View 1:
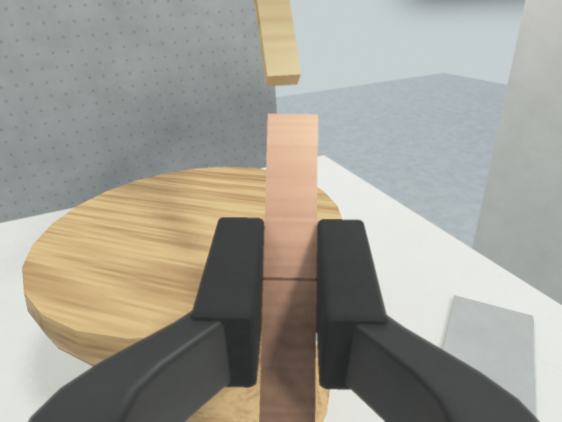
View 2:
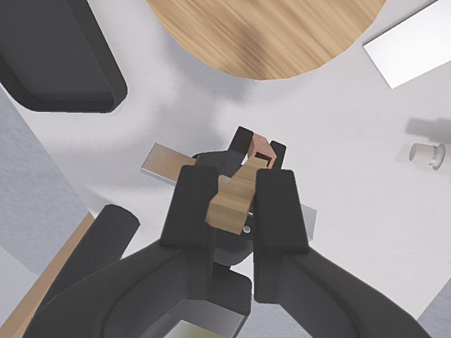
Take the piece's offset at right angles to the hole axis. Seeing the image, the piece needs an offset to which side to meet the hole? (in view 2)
The right
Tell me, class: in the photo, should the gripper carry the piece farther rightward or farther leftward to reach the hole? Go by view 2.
It should carry it farther rightward.
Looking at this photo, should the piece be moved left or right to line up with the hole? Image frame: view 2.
It should be moved right.
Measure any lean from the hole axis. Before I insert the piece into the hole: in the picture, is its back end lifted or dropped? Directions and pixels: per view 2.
Lifted
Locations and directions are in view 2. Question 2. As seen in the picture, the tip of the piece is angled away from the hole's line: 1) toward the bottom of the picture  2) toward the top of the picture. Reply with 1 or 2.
1
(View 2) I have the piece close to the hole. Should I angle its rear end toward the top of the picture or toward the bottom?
Bottom
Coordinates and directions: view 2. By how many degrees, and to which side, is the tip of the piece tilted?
8° to the right
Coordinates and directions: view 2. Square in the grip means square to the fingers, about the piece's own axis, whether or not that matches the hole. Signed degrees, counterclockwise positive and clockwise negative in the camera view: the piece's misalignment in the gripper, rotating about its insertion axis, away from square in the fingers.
-12°
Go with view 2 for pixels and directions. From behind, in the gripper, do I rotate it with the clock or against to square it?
against
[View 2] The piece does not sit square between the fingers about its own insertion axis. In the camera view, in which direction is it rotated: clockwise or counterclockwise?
Clockwise
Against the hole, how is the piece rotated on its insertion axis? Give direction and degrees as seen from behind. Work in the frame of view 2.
Anticlockwise 9°
